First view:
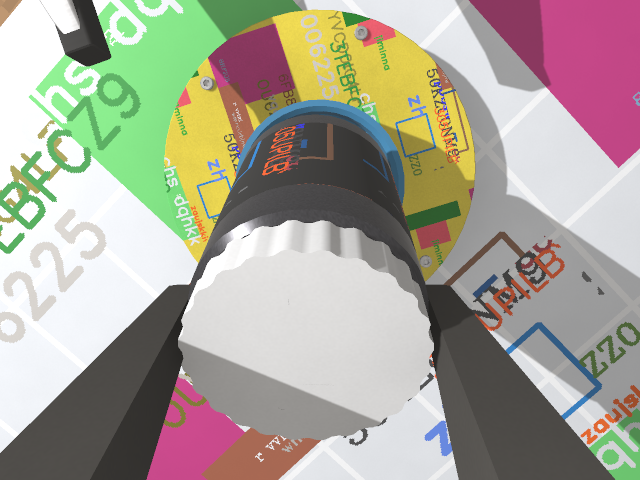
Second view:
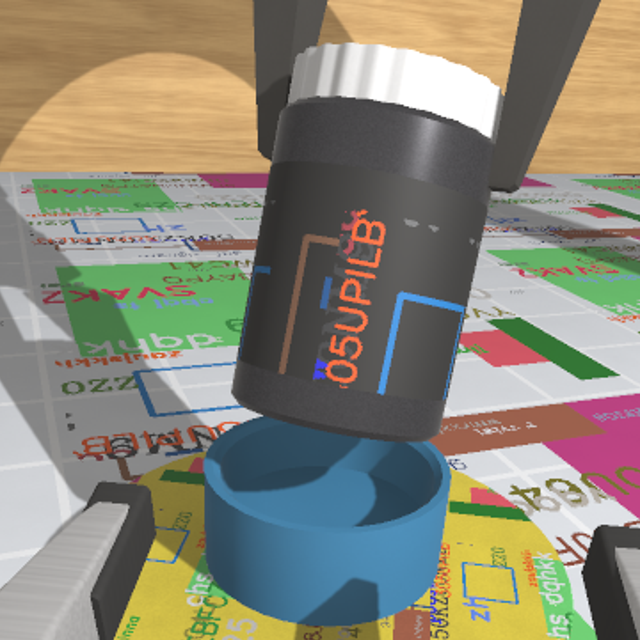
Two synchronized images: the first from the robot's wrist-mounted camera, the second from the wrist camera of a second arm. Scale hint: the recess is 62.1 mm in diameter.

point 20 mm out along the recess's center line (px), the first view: [319, 191]
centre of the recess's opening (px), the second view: [328, 462]
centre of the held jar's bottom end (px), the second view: [334, 417]
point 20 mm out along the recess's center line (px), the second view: [332, 400]
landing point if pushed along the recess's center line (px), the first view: [317, 185]

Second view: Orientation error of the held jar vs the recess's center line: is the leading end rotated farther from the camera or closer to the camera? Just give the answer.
closer

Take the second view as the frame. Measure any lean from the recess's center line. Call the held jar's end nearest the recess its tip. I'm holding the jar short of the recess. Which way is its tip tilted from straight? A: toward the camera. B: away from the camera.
A
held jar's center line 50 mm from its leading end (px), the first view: [312, 258]
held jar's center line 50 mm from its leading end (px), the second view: [369, 237]
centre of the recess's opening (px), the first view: [320, 186]

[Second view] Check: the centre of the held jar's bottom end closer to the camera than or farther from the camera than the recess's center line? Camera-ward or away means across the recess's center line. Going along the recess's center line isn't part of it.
closer

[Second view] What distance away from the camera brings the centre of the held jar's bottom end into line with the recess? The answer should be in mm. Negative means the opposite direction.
1.1
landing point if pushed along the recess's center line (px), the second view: [331, 464]
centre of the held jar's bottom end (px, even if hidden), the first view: [316, 188]
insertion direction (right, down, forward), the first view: [0.00, -0.17, 0.99]

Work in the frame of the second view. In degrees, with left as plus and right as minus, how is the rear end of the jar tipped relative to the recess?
-7.1°
